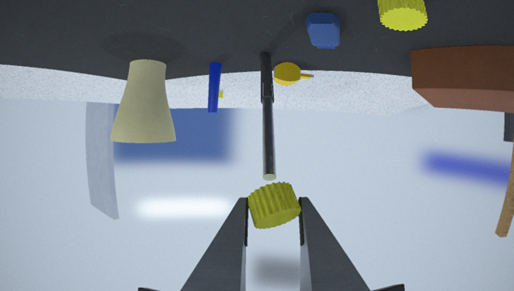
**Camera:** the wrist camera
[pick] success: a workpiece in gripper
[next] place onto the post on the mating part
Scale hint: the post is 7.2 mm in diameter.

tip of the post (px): (269,177)
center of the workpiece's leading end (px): (269,194)
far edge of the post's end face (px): (269,180)
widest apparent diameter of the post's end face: 14 px
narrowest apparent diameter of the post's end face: 7 px
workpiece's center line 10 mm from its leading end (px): (275,211)
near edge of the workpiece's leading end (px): (269,184)
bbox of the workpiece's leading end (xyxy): [248, 182, 290, 204]
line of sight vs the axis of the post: 60°
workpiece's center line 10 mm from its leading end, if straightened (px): (269,212)
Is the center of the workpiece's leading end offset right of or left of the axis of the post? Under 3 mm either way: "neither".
neither
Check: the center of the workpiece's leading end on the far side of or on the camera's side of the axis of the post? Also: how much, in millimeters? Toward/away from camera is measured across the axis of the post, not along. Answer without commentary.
far side, 3 mm
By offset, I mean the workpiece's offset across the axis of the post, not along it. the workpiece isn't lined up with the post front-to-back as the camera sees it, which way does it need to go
forward, toward the camera
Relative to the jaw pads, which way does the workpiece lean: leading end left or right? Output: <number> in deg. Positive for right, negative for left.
-17
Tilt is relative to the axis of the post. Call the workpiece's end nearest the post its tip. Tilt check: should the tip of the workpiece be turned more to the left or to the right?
right
